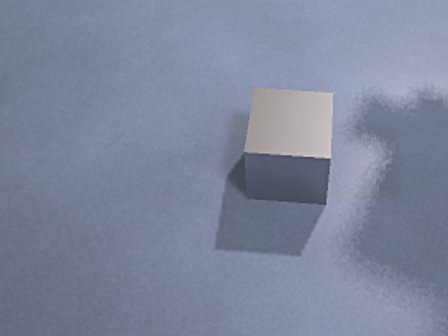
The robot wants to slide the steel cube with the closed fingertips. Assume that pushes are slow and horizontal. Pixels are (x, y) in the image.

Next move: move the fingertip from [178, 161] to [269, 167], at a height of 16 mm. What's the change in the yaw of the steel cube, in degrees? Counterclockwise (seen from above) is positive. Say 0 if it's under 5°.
33
